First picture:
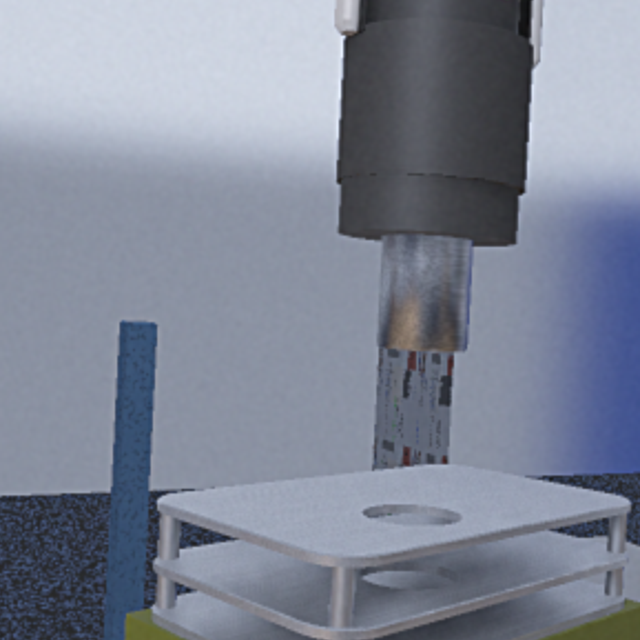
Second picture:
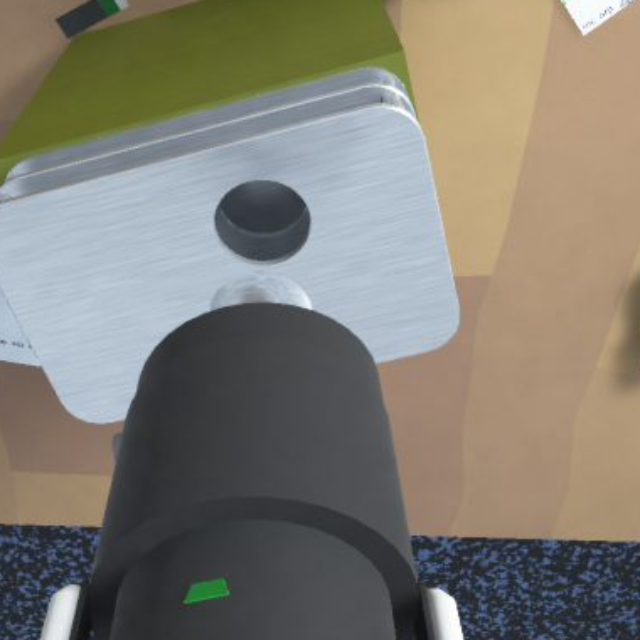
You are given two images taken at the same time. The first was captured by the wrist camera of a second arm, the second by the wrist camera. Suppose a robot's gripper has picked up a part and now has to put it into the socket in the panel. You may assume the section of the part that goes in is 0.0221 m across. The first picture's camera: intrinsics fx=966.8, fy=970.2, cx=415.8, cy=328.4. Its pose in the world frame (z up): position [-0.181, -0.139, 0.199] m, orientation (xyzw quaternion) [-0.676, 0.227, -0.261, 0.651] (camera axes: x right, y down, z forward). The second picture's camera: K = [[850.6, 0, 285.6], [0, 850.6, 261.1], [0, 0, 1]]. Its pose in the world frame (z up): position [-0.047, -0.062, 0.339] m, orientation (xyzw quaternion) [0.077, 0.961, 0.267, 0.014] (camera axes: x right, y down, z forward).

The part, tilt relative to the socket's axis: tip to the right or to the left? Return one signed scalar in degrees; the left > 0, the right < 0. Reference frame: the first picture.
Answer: 0.0
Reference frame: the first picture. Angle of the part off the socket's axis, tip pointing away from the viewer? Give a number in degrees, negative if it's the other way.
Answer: 0.0
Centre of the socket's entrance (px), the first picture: (412, 514)
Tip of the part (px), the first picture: (421, 349)
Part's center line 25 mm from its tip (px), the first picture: (427, 245)
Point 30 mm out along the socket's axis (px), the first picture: (419, 390)
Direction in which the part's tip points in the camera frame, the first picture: [-0.06, 1.00, 0.02]
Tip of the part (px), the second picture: (260, 314)
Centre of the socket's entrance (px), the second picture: (262, 223)
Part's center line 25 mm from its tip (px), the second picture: (258, 391)
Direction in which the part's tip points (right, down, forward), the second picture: [-0.01, -0.51, 0.86]
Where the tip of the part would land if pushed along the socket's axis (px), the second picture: (262, 223)
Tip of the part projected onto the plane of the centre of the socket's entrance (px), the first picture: (412, 514)
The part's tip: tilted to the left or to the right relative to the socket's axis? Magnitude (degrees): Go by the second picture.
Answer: 0.0°
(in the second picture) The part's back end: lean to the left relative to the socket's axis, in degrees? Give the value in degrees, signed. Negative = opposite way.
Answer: 0.0
